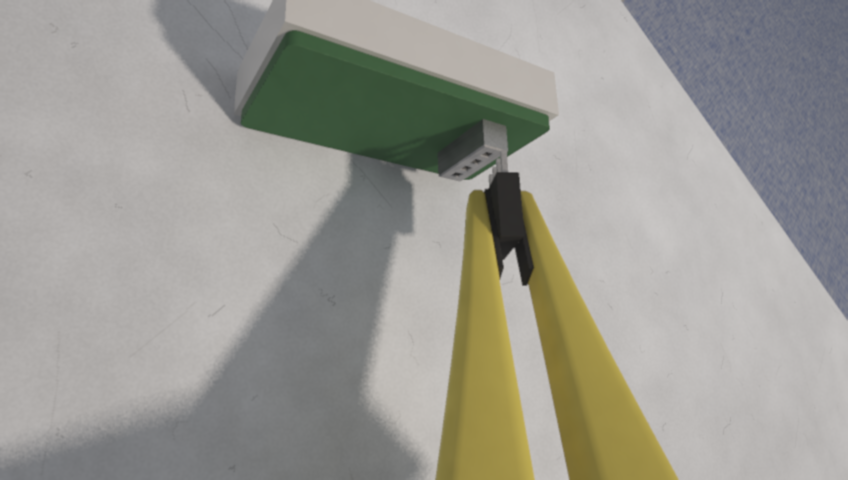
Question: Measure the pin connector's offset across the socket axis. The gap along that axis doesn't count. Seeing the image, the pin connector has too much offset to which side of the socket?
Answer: The right

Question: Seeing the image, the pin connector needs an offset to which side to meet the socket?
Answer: The left

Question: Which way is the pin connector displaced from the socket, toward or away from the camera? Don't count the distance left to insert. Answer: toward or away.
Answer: toward

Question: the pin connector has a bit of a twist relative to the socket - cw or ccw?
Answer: ccw

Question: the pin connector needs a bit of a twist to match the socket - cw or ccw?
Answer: cw

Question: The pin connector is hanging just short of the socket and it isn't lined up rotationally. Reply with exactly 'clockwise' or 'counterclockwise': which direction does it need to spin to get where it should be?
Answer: clockwise
